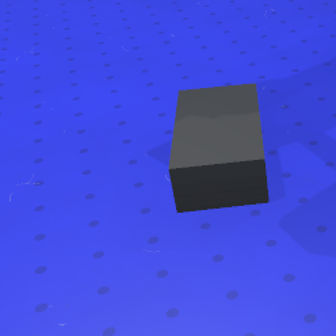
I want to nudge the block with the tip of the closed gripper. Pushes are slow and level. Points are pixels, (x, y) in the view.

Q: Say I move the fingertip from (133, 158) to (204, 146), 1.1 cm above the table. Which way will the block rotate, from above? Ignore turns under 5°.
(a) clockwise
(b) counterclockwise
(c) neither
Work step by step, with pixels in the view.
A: In the view, it goes mostly right.
The center of mass is at (220, 141).
The push's line passes through the center of mass.
Pushing right, through the center of mass, slides it with almost no turn.
Answer: c
